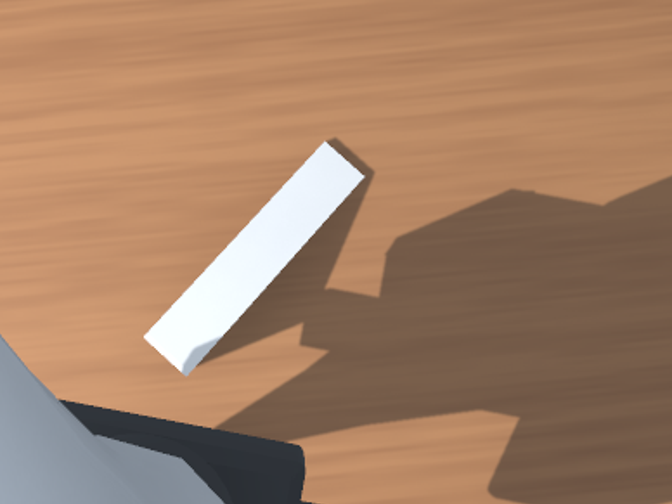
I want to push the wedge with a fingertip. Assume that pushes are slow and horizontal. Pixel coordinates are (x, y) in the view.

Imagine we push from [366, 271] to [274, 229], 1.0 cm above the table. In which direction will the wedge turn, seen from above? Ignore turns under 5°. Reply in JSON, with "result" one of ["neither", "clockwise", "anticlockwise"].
{"result": "anticlockwise"}
